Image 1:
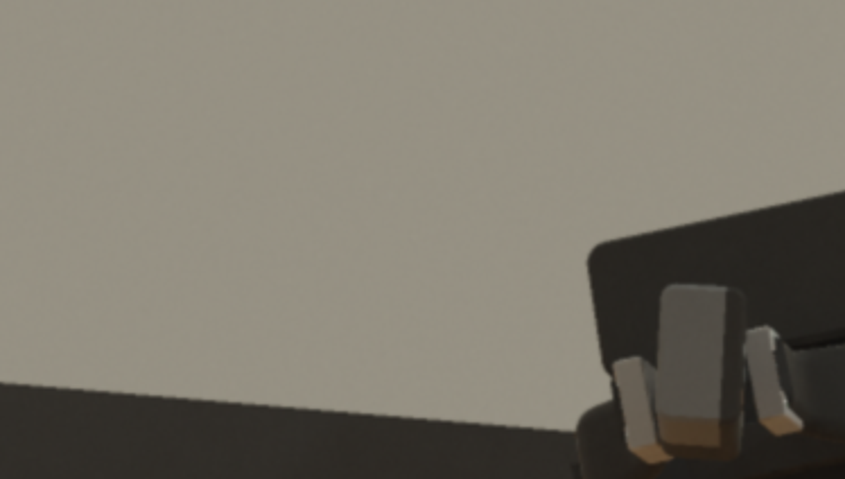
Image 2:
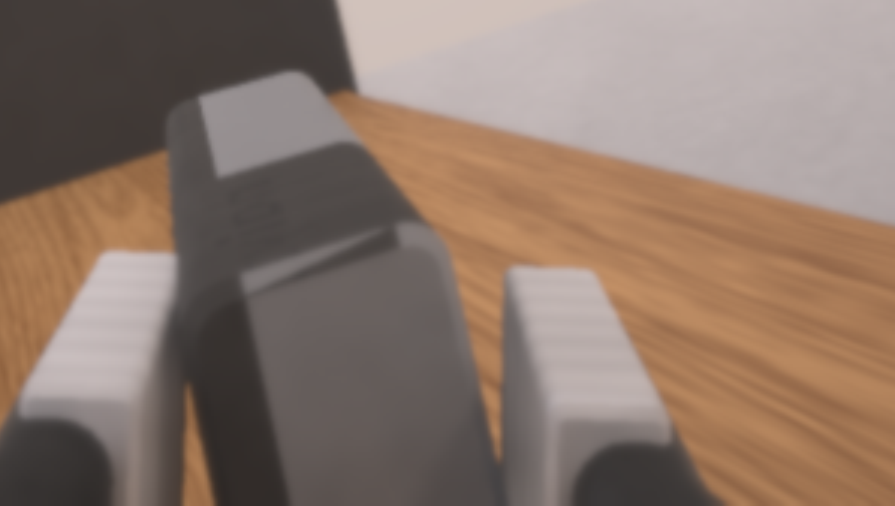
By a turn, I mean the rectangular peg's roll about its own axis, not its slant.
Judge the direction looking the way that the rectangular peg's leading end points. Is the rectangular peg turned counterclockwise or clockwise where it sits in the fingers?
counterclockwise

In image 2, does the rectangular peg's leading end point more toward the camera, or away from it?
away
